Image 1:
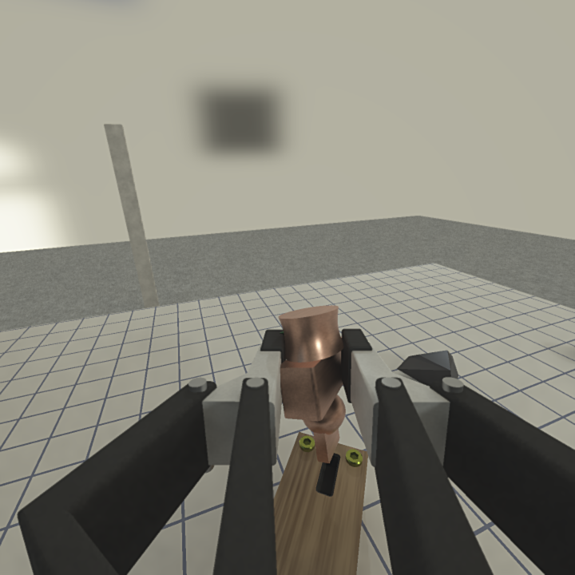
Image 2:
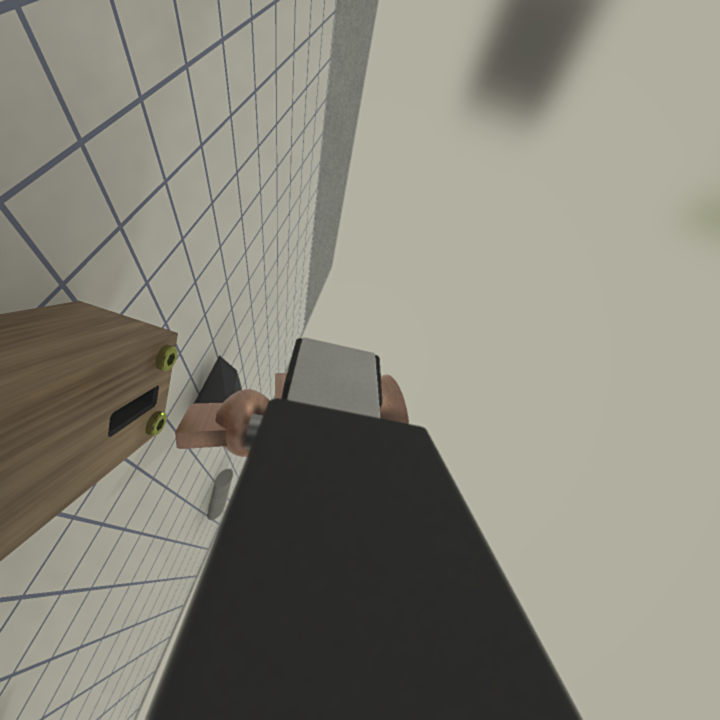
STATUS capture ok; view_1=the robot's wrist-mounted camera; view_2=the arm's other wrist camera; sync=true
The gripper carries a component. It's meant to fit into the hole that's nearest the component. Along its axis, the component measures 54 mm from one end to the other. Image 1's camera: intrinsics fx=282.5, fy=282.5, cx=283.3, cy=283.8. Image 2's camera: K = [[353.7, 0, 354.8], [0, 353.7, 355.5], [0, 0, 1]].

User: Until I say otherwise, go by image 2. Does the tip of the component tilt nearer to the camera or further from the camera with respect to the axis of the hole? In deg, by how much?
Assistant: nearer, 5.5°
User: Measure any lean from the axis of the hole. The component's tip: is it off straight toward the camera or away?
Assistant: Toward, by 5.5°.
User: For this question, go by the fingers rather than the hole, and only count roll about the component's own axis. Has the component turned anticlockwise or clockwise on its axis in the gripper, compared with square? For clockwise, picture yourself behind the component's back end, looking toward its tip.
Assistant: clockwise
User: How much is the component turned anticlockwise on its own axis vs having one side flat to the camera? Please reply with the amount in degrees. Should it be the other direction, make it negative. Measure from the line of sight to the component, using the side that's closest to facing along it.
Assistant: 26.6
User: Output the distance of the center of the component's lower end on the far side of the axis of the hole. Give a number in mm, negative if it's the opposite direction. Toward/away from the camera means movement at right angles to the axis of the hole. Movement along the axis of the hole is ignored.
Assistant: -0.2
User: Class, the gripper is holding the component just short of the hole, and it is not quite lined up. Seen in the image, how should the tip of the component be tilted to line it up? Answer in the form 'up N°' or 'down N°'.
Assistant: up 21.1°
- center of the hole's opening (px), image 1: [328, 472]
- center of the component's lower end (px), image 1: [329, 449]
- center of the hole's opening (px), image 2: [135, 409]
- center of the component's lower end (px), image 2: [183, 424]
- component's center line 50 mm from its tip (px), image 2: [376, 415]
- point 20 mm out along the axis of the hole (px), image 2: [212, 434]
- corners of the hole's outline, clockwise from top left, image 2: [112, 415], [157, 387], [155, 404], [110, 434]
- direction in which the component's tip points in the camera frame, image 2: [-0.98, 0.01, -0.22]
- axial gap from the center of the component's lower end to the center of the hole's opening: 12.6 mm
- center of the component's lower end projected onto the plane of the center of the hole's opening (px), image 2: [135, 409]
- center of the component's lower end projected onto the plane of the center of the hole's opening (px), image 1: [328, 472]
